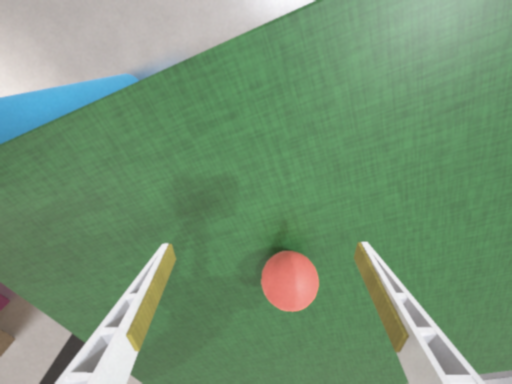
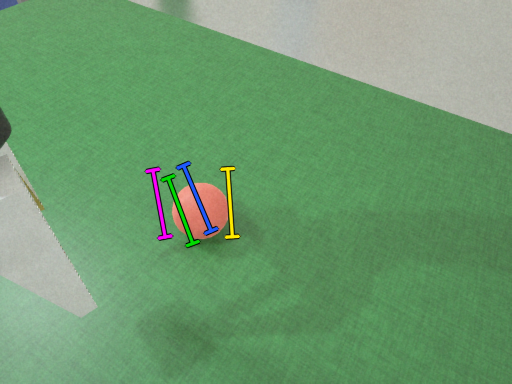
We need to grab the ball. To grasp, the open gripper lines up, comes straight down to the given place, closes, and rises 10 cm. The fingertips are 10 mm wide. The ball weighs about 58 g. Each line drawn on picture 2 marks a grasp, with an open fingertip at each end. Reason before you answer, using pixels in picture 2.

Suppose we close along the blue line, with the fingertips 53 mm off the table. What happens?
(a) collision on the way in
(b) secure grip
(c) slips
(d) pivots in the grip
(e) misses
Open fingertips: [183, 165] and [211, 230]
Way in: clear.
The fingers overlap it by 4 mm from their tips.
They meet a corner or a slope.
That's too steep for friction to hold.
Answer: c
